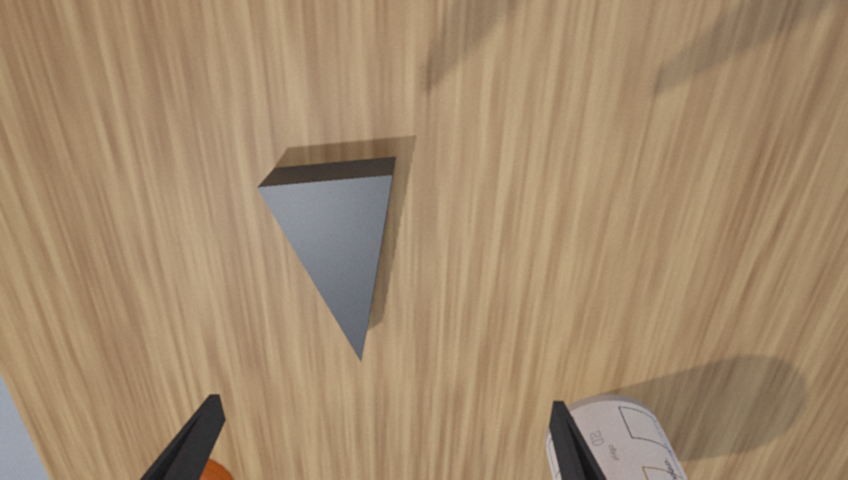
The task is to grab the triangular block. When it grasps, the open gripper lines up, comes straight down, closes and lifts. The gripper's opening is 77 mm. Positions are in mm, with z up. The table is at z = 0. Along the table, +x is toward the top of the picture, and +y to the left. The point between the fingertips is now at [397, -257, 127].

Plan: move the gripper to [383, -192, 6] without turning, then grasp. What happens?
A finger hits the triangular block on the way in.

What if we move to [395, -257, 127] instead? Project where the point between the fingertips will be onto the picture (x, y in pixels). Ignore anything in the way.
[386, 415]

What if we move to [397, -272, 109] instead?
[451, 360]
